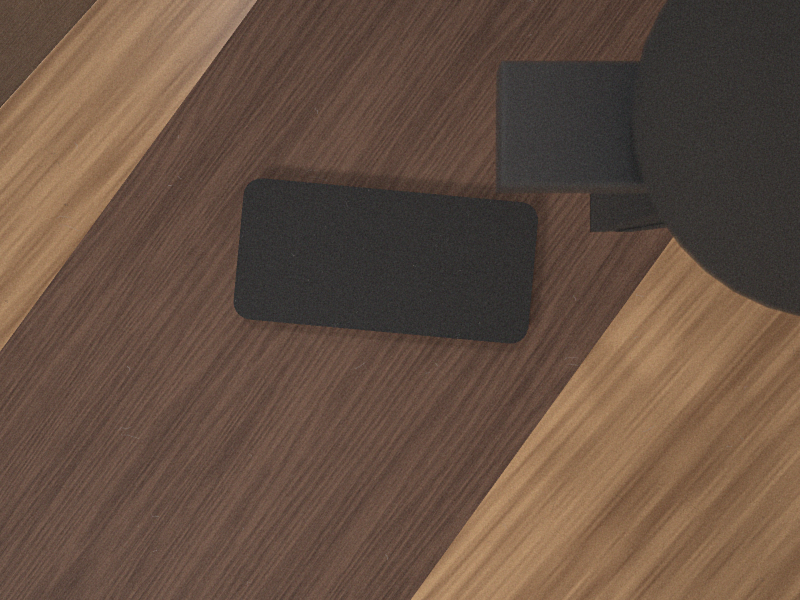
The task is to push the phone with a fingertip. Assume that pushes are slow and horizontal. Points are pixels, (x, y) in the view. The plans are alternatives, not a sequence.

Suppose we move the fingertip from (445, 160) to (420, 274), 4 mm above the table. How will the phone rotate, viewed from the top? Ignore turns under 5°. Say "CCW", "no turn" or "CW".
CW

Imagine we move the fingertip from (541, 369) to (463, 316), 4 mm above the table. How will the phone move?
It slides, and turns counterclockwise by about 10° (seen from above).

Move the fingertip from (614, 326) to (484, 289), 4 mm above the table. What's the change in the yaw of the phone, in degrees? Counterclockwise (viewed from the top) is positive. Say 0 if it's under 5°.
0
